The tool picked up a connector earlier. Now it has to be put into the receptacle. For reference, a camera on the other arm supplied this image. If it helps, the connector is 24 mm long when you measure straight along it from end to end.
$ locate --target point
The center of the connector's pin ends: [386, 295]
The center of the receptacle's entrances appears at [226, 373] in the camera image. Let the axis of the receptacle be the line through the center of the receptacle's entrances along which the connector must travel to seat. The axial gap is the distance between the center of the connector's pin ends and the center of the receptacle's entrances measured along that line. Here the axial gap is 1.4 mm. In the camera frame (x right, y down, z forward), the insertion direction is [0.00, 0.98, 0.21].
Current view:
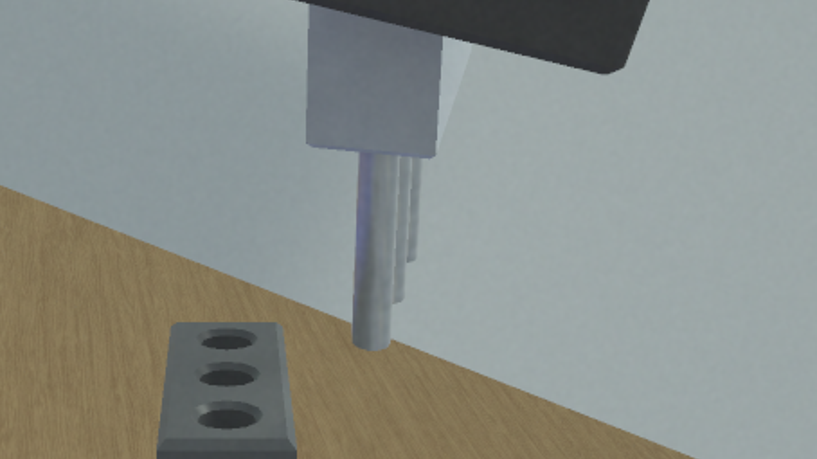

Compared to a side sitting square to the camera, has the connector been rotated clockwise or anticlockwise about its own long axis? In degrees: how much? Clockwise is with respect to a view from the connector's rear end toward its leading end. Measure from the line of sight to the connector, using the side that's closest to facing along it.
clockwise, 8°
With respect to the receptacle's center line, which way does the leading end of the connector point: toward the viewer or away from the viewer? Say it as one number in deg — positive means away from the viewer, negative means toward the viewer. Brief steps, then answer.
If it were straight, the connector would be seen about 72° from end-on
It's seen about 62° from end-on
Its rear end leans 72 - 62 = 10° toward the viewer, so its leading end points away from the viewer
Answer: 10
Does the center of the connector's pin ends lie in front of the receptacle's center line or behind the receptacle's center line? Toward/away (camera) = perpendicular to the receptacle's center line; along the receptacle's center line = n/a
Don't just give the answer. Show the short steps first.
Leading end at [386, 295], receptacle at [226, 373]
Gap along the axis ≈ 1.4 mm
Pushed straight in, it lands at [385, 320]
Its miss has a component of 57.0 px away from the viewer
Scale that way ≈ 6.63 px/mm
Offset = 57.0 / 6.63 = 8.6 mm
Answer: behind
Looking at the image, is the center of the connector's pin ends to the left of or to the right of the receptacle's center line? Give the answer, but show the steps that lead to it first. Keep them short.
Leading end at [386, 295], receptacle at [226, 373]
Gap along the axis ≈ 1.4 mm
Pushed straight in, it lands at [385, 320]
Its miss has a component of 157.9 px to the right
Scale that way ≈ 19.28 px/mm
Offset = 157.9 / 19.28 = 8.2 mm
Answer: right
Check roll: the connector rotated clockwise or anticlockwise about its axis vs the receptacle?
clockwise
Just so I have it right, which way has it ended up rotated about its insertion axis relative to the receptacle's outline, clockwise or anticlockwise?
Clockwise
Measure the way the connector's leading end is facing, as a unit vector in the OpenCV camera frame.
[0.00, 0.93, 0.37]
